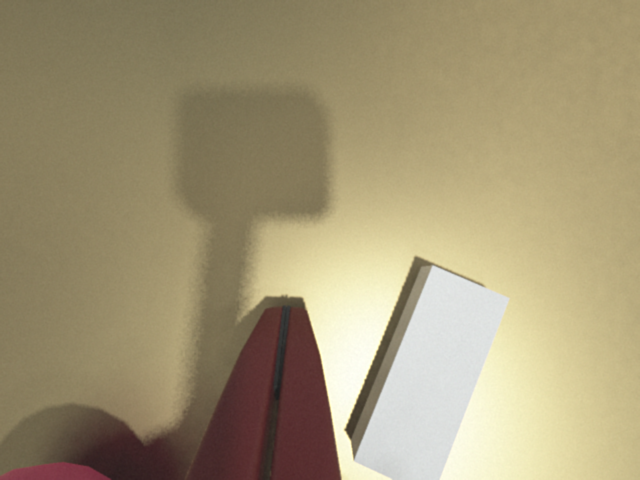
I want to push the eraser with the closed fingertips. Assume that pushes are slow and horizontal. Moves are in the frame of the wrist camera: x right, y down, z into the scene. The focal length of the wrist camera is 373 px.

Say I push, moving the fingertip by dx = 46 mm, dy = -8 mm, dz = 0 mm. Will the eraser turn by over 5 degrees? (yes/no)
yes
